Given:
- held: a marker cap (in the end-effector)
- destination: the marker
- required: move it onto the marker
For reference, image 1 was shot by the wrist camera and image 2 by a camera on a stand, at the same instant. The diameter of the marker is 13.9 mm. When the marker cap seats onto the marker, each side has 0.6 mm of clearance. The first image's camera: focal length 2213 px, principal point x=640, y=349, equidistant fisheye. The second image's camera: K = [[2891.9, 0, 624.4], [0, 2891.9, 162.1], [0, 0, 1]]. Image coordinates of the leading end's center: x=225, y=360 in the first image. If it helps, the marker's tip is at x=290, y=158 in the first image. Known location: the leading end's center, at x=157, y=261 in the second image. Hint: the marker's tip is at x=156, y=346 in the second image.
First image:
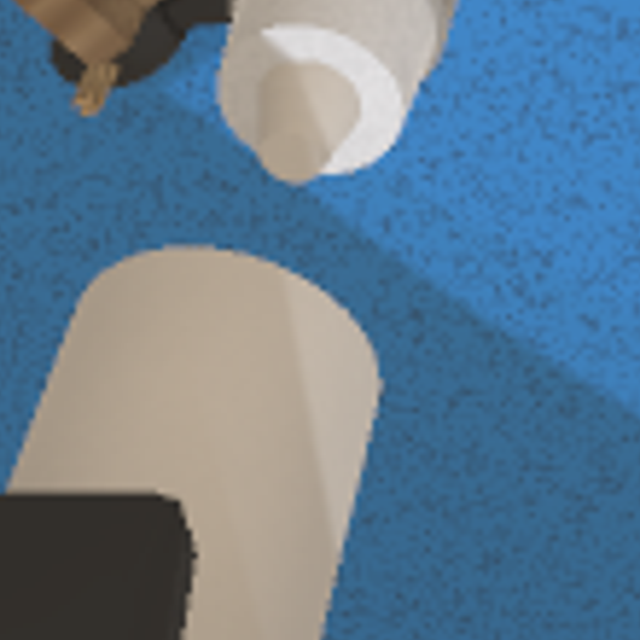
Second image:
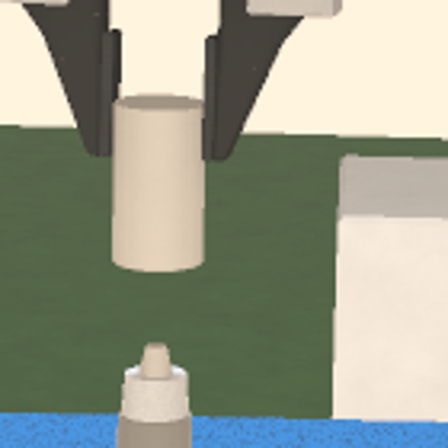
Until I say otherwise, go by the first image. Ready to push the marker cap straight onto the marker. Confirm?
Yes. It's lined up and straight, so slide it straight on.
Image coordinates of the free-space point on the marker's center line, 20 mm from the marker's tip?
x=217, y=385
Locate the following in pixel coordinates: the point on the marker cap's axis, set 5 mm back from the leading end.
x=205, y=423
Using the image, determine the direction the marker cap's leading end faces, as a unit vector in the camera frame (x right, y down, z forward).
[0.10, -0.71, 0.70]
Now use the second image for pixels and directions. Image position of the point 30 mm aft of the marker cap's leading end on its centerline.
x=160, y=117
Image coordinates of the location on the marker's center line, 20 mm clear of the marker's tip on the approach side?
x=157, y=251
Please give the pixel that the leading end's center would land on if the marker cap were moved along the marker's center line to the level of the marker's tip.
x=156, y=346
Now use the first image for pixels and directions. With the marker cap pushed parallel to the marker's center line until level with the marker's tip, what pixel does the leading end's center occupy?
x=290, y=158
